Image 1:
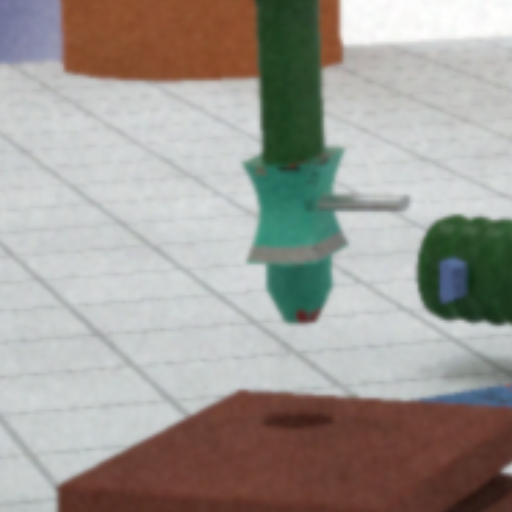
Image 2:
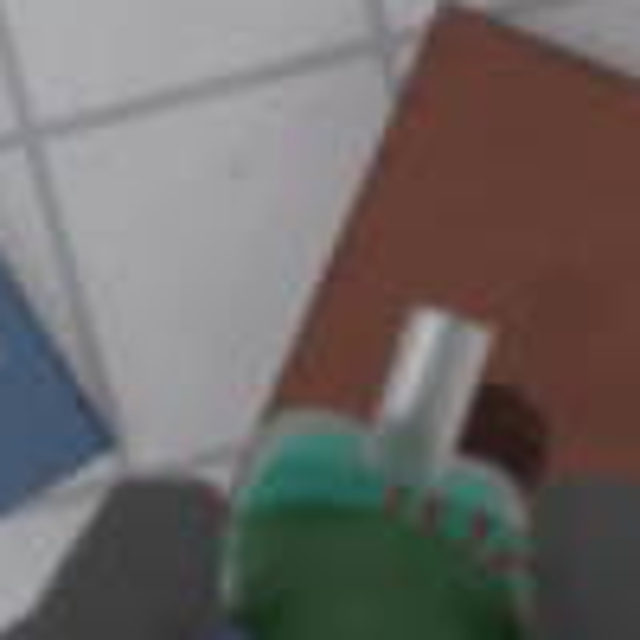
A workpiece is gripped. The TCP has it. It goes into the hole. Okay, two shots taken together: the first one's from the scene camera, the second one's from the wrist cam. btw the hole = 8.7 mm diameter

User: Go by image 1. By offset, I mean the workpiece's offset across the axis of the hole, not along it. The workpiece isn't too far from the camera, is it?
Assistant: Yes, it is.

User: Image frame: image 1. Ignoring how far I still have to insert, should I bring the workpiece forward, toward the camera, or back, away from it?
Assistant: I should bring it forward.

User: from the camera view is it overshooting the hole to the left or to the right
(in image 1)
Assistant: to the right

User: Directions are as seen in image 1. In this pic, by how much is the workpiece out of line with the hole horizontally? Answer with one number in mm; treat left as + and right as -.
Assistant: -0.7 mm

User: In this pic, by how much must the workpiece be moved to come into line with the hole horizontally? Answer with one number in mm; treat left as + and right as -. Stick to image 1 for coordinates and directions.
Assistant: +0.7 mm
